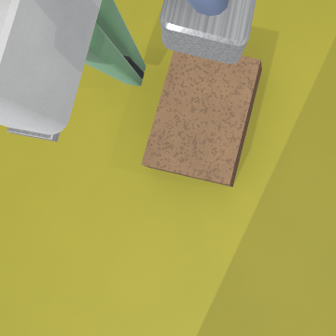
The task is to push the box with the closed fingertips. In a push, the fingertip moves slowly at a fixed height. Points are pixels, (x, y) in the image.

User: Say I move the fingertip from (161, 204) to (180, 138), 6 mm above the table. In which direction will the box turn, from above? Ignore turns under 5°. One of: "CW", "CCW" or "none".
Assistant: CW
